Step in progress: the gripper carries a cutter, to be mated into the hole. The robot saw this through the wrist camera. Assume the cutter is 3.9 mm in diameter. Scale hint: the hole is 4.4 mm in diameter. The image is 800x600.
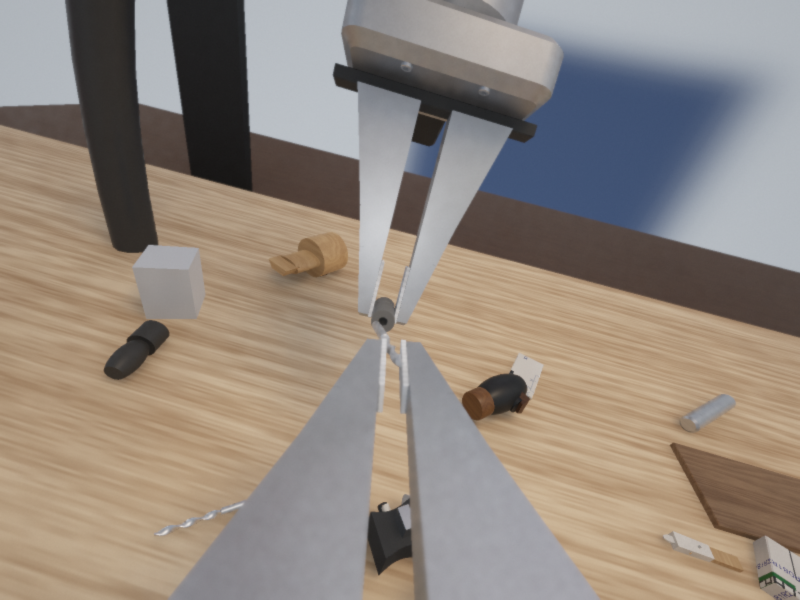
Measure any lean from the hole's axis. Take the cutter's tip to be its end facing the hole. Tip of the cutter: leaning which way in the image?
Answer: Left

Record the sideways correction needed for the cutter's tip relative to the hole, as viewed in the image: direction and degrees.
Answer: Right, 11°

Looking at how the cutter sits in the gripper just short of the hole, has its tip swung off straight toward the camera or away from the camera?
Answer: Its tip has swung 8° away from the camera.

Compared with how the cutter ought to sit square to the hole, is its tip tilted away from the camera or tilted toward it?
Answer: Away from the camera

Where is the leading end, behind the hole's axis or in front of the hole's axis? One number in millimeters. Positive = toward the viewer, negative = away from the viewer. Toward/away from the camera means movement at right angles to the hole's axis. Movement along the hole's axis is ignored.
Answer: 0

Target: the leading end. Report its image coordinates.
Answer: [375, 324]

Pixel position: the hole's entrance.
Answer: [382, 321]

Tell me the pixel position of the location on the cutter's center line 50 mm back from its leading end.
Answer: [398, 361]

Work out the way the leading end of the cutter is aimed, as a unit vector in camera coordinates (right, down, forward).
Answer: [-0.22, -0.17, 0.96]

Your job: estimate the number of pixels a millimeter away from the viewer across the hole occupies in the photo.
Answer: 1.9

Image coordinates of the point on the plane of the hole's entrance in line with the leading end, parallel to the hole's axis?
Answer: [376, 321]

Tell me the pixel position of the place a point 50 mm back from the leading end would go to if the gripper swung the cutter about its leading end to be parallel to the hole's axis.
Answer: [368, 379]
